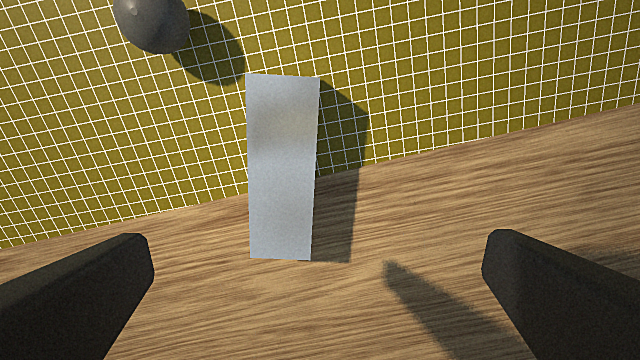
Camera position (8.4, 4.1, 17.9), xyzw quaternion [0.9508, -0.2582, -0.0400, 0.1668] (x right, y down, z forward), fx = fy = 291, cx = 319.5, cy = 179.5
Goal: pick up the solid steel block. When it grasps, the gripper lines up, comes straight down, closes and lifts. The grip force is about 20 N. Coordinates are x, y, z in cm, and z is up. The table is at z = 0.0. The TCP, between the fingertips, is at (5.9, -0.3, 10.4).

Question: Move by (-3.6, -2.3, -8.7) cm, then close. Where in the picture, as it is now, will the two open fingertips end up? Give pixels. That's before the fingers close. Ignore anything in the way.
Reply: (206, 226) and (366, 225)

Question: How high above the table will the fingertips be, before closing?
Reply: 1.7 cm

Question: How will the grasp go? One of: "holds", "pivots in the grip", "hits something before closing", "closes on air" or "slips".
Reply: pivots in the grip
